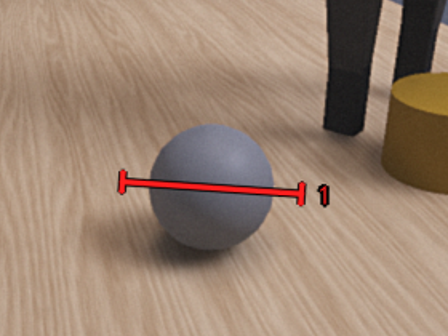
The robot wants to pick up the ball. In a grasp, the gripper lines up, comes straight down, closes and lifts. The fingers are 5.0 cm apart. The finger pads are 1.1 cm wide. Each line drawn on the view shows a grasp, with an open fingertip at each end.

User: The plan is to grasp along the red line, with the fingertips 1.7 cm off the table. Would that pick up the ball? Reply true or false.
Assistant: true
